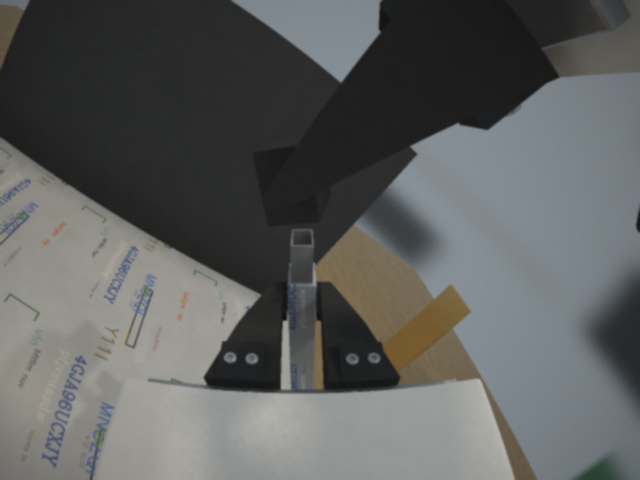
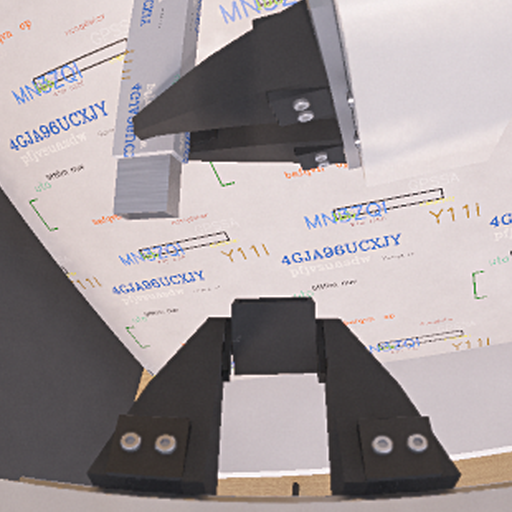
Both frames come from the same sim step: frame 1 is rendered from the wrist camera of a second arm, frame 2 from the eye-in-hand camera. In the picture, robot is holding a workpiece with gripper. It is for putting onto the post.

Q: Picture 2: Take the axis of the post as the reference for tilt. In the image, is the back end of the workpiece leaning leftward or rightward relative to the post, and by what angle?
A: Rightward, 3°

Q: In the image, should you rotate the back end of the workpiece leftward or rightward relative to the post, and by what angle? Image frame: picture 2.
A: Leftward, 3°

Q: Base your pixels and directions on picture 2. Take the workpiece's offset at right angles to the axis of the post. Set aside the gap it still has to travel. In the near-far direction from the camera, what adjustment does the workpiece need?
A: Move it farther from the camera.

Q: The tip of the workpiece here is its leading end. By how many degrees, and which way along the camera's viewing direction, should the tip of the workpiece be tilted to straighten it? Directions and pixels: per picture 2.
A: 10° away from the camera

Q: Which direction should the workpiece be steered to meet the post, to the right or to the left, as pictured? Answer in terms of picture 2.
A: It should be steered to the left.

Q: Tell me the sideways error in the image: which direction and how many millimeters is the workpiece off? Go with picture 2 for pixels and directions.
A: Right, 42 mm
